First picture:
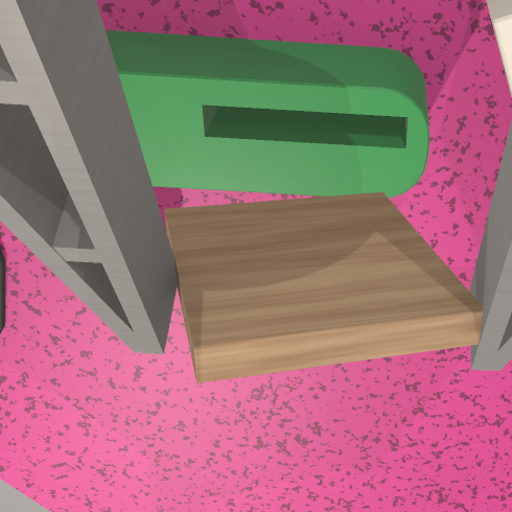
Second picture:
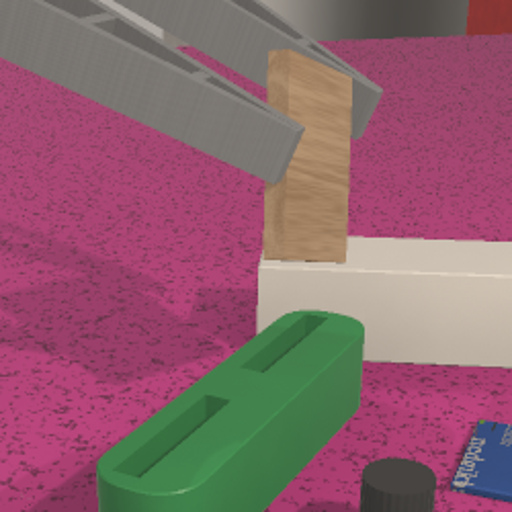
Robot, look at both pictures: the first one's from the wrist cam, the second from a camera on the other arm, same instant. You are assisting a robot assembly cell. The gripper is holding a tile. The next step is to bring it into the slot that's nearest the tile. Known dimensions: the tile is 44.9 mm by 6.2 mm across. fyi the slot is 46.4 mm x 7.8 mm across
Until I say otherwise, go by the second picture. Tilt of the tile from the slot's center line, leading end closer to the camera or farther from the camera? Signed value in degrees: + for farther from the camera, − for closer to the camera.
-20
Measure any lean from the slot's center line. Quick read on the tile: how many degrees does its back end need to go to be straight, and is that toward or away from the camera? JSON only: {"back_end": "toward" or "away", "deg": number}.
{"back_end": "toward", "deg": 20}
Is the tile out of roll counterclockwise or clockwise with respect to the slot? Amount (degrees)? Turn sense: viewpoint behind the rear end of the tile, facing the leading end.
0°
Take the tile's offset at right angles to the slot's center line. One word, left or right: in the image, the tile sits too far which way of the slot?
right
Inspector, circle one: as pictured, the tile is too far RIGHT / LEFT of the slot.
Right
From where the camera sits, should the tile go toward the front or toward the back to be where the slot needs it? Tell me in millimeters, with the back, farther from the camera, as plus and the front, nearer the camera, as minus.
+5.7 mm
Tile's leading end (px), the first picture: (278, 214)
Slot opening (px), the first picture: (305, 127)
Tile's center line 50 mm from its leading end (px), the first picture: (340, 331)
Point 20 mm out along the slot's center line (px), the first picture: (296, 166)
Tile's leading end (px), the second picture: (307, 261)
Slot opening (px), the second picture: (286, 341)
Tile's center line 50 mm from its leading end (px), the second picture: (312, 80)
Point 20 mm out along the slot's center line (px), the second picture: (288, 278)
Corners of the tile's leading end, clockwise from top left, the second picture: (262, 259), (284, 260), (346, 262), (327, 262)
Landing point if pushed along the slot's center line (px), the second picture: (303, 349)
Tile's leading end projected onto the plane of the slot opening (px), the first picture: (292, 154)
